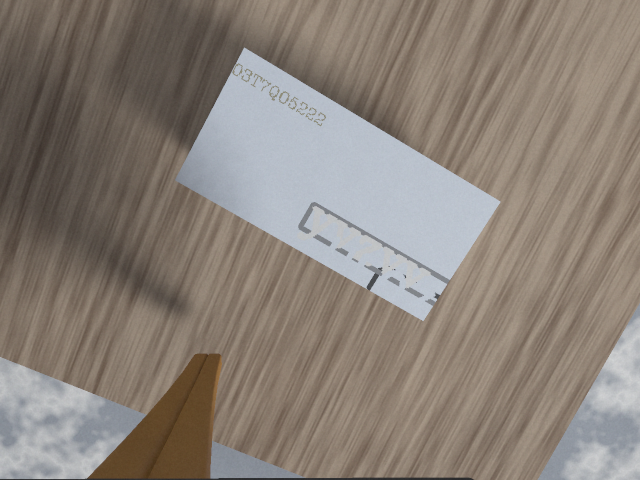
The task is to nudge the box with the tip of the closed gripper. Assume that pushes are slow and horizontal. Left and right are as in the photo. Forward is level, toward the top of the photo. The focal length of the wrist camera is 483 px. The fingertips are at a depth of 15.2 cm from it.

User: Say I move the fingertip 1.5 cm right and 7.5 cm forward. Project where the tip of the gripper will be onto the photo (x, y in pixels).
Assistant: (248, 114)

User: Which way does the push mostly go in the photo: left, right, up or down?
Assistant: up

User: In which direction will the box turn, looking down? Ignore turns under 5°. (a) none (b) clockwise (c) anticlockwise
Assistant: b

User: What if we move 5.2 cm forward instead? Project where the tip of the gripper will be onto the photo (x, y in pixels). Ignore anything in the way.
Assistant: (201, 195)
